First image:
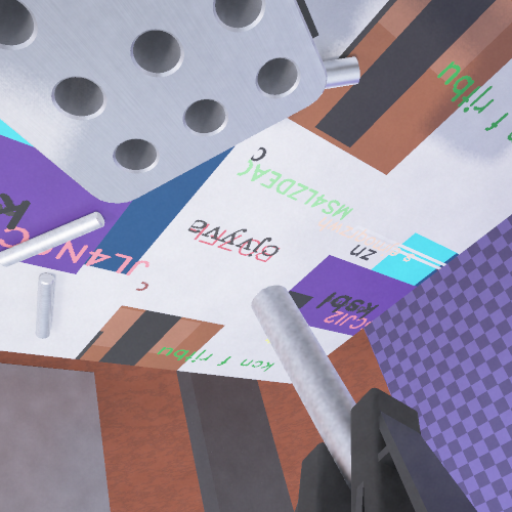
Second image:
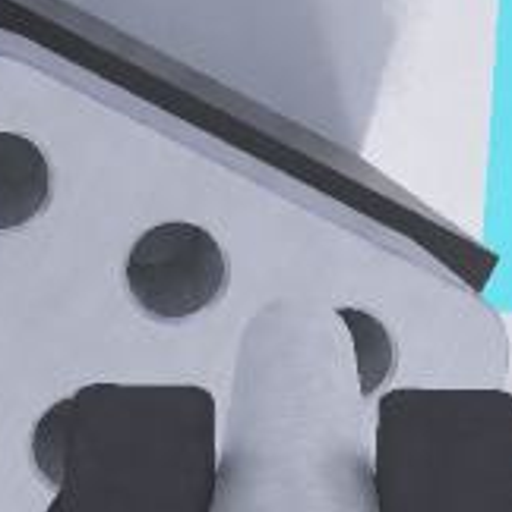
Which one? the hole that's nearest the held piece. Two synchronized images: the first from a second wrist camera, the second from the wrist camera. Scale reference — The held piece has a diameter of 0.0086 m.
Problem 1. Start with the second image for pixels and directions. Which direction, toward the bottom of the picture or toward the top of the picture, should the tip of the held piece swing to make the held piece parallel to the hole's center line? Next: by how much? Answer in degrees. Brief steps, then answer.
Tip at (296, 351)
30 mm back along its center line: (295, 457)
If it were straight, that would be at (387, 487)
The difference has a component of 32.2 px toward the top of the picture
At about 16.96 px/mm, that's 32.2 / 16.96 = 1.9 mm
Its rear end leans asin(1.9 / 30) = 4° that way, so its tip points toward the bottom of the picture
Final answer: 4° up
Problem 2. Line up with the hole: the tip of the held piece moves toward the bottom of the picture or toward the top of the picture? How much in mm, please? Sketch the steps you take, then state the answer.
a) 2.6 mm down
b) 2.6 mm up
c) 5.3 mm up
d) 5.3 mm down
Tip at (296, 351), hole at (176, 270)
Gap along the axis ≈ 52.5 mm
Pushed straight in, it lands at (208, 219)
Its miss has a component of 50.3 px toward the top of the picture
Scale that way ≈ 9.41 px/mm
Offset = 50.3 / 9.41 = 5.3 mm
Final answer: d
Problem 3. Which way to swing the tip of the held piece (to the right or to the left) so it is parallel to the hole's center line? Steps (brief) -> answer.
Tip at (296, 351)
30 mm back along its center line: (295, 457)
If it were straight, that would be at (387, 487)
The difference has a component of 90.6 px to the left
At about 17.1 px/mm, that's 90.6 / 17.1 = 5.3 mm
Its rear end leans asin(5.3 / 30) = 10° that way, so its tip points to the right
Final answer: left
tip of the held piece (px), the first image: (268, 296)
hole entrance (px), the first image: (205, 118)
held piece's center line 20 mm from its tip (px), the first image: (309, 368)
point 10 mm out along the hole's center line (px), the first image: (214, 145)
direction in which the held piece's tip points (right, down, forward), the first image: [-0.46, -0.71, 0.54]
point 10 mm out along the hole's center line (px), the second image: (187, 292)
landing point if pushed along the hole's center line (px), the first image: (216, 135)
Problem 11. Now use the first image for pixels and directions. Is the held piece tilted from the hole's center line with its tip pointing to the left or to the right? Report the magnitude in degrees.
10° left
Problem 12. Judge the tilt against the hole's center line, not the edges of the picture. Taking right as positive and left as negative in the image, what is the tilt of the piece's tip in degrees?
-10°
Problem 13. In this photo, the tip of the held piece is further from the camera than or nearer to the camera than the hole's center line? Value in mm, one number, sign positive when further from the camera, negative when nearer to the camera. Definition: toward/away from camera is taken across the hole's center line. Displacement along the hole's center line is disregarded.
6.2
